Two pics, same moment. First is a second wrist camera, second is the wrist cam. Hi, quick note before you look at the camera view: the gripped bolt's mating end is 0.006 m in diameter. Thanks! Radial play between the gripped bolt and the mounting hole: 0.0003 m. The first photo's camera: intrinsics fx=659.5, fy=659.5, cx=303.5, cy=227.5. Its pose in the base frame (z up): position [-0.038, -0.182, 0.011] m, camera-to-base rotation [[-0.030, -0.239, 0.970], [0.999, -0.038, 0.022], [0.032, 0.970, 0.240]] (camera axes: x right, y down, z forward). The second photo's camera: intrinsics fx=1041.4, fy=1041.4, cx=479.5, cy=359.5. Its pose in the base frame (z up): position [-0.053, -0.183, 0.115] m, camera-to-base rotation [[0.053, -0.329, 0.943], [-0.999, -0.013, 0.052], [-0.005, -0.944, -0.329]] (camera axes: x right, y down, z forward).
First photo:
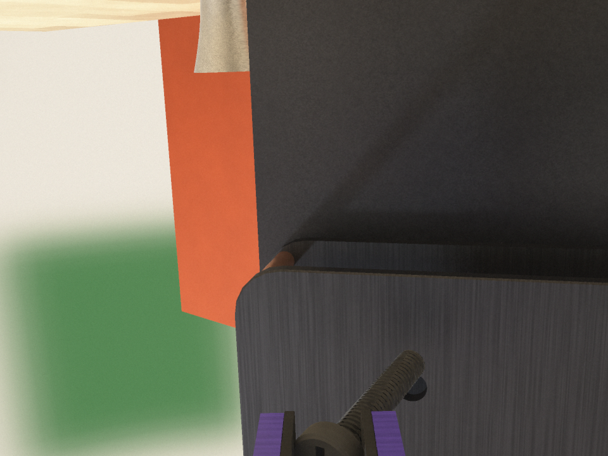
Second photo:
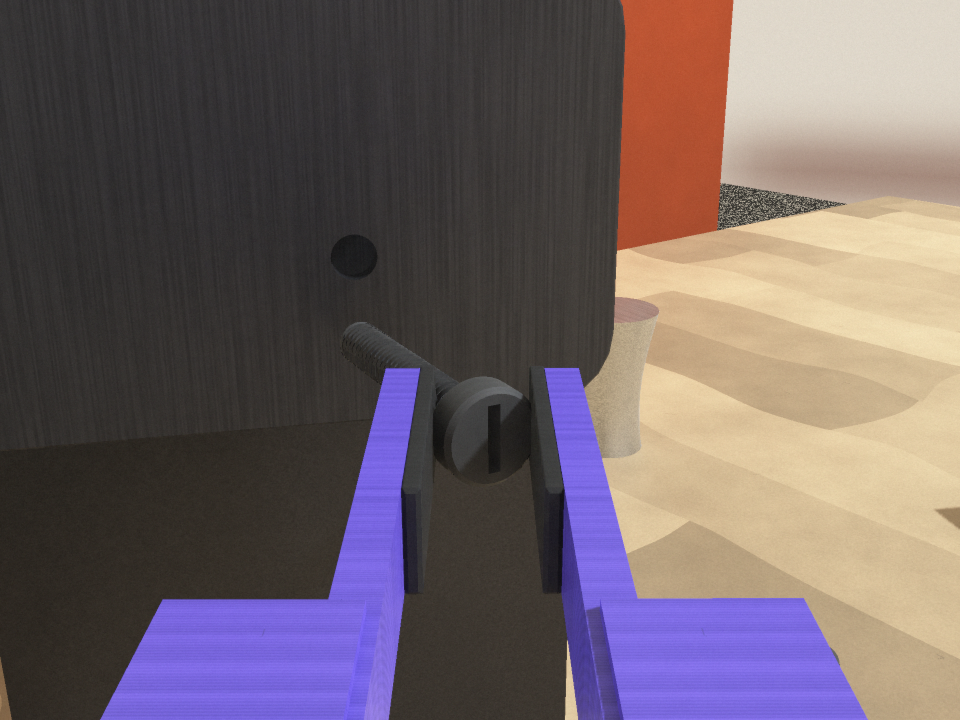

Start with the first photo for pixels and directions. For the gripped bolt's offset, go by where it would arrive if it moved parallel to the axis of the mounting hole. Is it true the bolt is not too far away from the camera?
Yes

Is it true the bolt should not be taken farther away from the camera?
No

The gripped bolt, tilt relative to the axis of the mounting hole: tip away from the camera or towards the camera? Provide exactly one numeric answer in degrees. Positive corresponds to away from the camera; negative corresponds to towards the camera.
-3

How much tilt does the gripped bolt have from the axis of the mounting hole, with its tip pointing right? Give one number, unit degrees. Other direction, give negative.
15

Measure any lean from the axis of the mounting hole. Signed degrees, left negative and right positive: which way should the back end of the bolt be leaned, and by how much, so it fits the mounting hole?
+15°
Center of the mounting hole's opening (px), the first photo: [411, 387]
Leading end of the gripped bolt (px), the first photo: [411, 363]
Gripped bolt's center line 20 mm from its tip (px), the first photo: [371, 409]
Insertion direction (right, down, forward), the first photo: [0.23, -0.24, 0.94]
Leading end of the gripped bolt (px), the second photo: [358, 341]
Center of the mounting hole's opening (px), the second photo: [354, 257]
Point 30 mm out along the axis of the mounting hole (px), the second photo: [379, 316]
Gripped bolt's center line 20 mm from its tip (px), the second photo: [419, 384]
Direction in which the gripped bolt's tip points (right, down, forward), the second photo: [-0.46, -0.28, 0.84]
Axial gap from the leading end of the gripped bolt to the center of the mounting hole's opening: 0.87 cm
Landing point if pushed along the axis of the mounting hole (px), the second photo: [352, 323]
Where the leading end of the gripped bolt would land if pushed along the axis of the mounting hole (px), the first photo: [414, 345]
